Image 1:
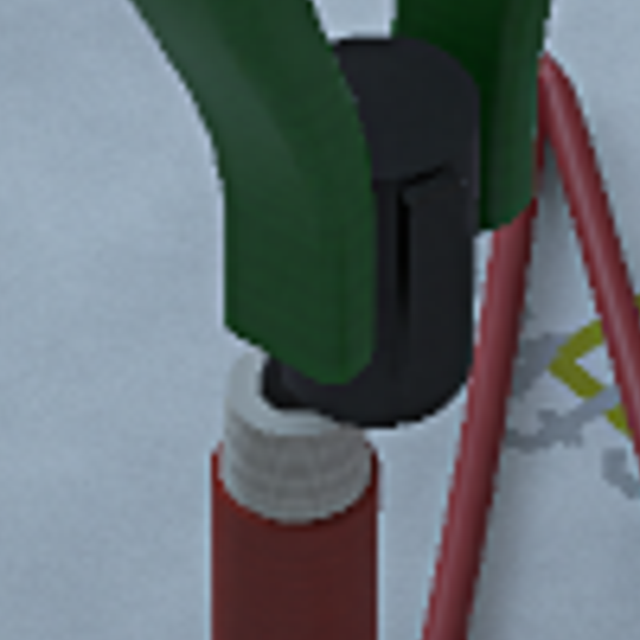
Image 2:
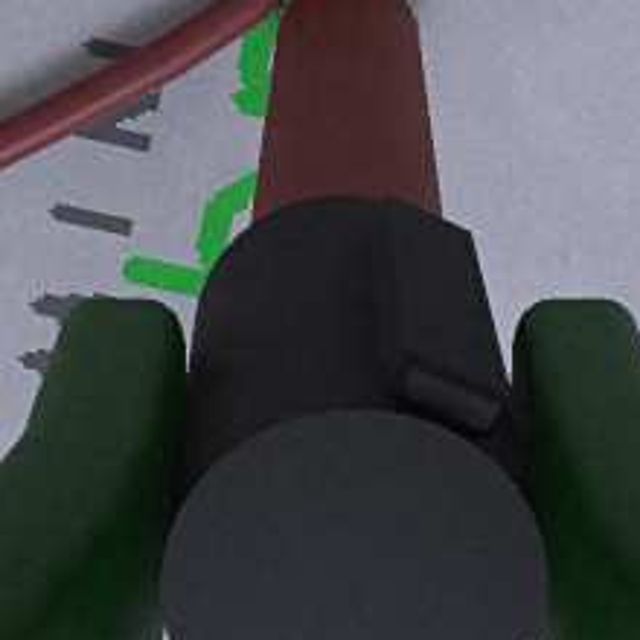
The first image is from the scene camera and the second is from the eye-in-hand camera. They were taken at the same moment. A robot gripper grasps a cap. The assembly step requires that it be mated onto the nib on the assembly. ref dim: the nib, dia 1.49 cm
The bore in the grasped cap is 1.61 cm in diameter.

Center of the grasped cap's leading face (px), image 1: (375, 357)
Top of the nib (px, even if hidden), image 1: (296, 332)
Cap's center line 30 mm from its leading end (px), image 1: (378, 137)
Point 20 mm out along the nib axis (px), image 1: (297, 184)
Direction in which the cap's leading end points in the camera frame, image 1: [0.02, 0.74, 0.67]
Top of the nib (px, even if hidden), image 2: (346, 452)
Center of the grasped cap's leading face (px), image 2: (340, 333)
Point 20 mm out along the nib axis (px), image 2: (346, 602)
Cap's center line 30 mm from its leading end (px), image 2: (352, 549)
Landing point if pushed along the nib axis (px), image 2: (340, 322)
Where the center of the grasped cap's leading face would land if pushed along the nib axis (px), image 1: (374, 371)

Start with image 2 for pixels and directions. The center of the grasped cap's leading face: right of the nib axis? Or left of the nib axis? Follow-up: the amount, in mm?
0 mm

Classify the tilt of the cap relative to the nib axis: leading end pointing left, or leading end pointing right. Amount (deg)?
Left, 1°

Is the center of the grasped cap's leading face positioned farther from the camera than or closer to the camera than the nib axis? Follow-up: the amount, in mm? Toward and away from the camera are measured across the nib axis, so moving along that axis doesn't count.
Closer, 9 mm

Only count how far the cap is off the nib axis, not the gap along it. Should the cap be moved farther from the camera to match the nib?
Yes

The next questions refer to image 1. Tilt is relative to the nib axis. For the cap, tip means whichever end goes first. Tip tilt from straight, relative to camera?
2° away from the camera.
